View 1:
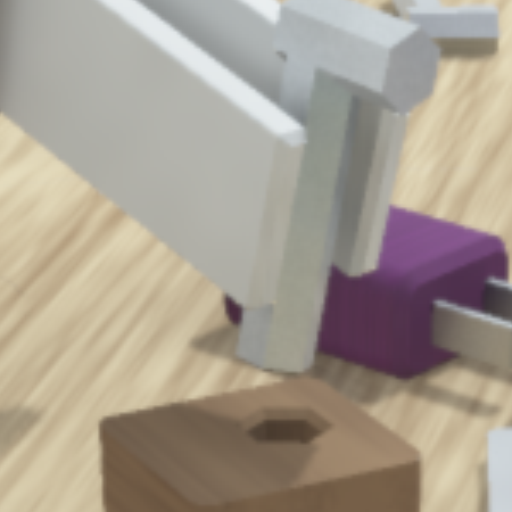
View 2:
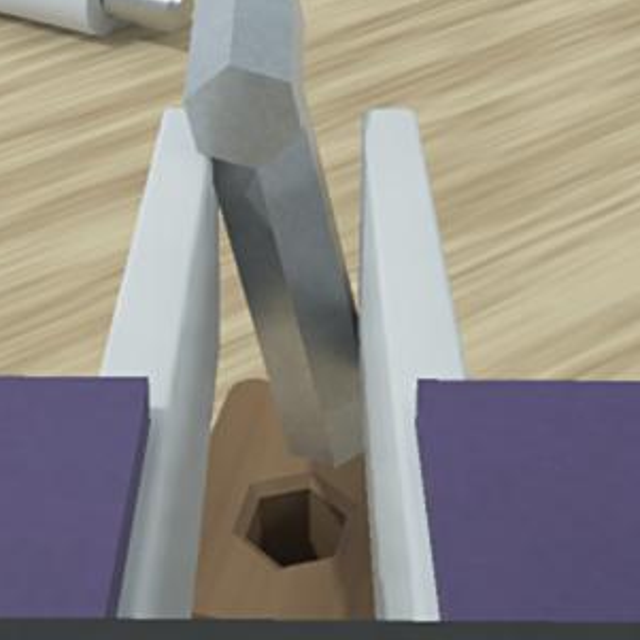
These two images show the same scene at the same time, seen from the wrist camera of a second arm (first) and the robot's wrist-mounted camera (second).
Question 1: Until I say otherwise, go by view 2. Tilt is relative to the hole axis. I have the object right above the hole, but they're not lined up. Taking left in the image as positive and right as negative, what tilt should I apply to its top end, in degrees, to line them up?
-12°

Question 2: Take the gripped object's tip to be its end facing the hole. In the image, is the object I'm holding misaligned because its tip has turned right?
Yes

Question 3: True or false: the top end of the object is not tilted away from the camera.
False

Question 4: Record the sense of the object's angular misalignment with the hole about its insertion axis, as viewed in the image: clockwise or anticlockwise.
anticlockwise

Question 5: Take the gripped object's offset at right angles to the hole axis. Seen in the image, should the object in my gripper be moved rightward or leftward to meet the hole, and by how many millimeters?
Leftward, 3.5 mm

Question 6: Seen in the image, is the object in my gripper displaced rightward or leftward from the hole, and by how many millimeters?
Rightward, 3.5 mm

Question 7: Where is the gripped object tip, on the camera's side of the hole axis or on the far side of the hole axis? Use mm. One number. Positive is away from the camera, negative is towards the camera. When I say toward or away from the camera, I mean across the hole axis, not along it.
2.0

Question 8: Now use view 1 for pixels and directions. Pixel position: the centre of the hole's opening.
(284, 425)

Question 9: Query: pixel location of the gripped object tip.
(273, 364)

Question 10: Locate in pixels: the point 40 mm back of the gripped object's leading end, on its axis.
(335, 11)

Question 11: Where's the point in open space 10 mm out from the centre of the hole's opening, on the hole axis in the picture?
(283, 345)

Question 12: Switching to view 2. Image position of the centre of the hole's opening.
(296, 519)

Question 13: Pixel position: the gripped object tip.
(336, 433)

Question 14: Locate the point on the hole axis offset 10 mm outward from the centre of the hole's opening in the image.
(297, 443)

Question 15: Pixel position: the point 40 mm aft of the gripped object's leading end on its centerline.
(237, 53)

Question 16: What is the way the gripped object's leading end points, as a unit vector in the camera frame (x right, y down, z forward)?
[0.20, 0.83, 0.53]

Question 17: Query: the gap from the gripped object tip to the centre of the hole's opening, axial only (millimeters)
9.1 mm

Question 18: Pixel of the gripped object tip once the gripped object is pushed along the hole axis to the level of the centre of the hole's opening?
(334, 503)

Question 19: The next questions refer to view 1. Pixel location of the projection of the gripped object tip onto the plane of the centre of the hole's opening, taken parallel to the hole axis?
(274, 437)

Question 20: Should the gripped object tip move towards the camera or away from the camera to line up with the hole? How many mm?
Away, 3.8 mm
